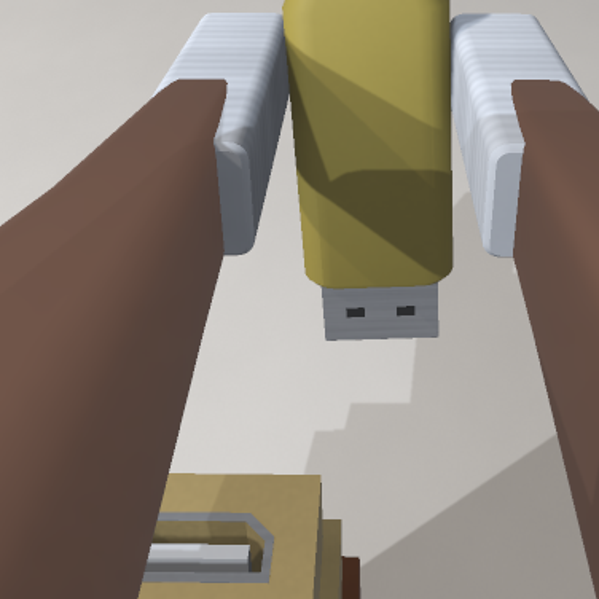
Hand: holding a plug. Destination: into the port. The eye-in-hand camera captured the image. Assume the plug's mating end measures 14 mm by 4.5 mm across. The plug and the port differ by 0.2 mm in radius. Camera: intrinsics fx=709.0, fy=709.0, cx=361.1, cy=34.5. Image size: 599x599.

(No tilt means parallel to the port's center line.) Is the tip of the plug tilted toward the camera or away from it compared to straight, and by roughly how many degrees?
Toward the camera, 4.2°
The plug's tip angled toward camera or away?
toward
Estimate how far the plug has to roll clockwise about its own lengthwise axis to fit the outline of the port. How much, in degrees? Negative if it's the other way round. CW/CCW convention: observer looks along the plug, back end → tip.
0.0
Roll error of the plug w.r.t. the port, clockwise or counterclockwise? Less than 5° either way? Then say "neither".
neither
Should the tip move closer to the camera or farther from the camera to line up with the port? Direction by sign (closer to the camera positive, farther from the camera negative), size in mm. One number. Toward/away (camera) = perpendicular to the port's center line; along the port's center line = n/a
21.2
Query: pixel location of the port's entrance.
(191, 545)
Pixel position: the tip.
(381, 327)
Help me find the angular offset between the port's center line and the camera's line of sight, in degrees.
34.3°
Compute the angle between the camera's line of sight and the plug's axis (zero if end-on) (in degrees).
49.8°
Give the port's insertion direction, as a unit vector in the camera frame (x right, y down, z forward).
[0.00, 0.93, 0.37]
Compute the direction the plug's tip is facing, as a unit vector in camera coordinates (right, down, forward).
[0.05, 0.95, 0.30]
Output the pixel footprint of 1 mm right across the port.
10.5
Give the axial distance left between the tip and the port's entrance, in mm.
4.5 mm
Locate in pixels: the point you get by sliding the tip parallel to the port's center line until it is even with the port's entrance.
(381, 354)
